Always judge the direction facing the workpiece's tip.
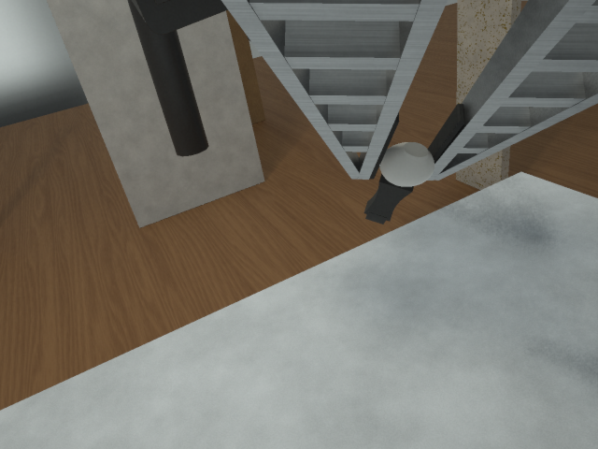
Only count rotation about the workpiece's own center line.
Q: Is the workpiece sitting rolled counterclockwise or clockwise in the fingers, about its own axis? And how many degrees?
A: 17 degrees counterclockwise
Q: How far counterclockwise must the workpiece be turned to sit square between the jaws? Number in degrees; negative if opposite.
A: -17
